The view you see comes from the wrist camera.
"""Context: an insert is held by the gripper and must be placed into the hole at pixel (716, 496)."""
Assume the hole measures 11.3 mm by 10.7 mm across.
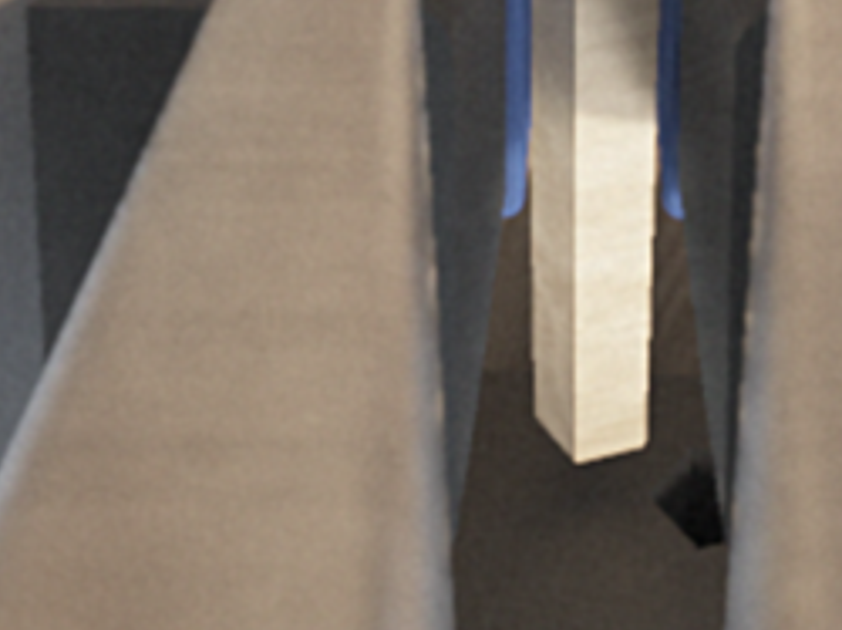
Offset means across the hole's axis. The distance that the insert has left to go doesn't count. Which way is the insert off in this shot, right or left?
It's off to the left.

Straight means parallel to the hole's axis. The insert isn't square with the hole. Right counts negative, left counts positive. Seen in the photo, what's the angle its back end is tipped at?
2°

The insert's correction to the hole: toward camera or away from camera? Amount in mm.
Toward camera, 3 mm.

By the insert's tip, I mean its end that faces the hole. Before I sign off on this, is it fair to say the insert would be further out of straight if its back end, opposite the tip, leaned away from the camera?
No

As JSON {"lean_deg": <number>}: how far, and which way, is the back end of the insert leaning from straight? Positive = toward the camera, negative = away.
{"lean_deg": 4}
